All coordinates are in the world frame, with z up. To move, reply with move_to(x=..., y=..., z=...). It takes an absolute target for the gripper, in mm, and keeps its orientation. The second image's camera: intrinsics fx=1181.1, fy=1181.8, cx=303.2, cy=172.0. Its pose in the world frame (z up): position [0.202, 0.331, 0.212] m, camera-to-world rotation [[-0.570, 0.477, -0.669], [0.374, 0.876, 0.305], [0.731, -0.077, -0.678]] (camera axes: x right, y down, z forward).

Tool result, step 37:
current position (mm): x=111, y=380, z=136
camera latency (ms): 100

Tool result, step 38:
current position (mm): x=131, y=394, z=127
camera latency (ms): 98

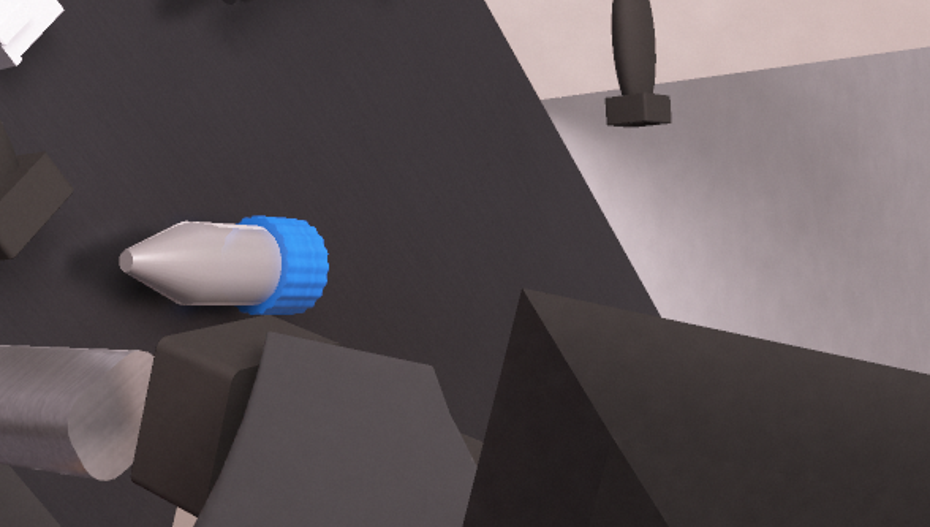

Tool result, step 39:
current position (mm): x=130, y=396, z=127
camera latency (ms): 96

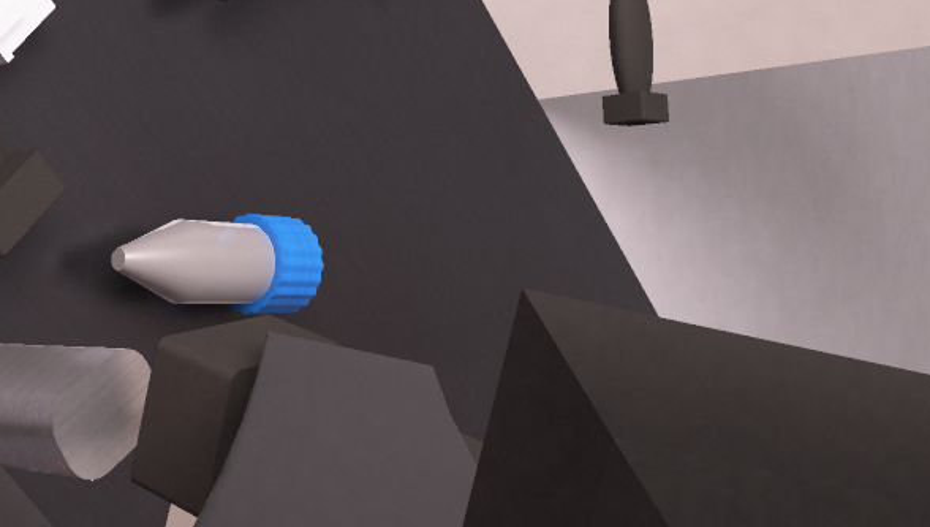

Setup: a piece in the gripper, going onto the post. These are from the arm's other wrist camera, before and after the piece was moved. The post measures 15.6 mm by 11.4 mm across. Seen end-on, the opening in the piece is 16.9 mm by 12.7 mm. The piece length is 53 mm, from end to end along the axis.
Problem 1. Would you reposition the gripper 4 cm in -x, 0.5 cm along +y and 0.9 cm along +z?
move_to(x=90, y=401, z=136)

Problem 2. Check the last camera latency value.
96 ms

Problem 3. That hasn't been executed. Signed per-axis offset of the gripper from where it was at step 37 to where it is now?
x=19, y=16, z=-9
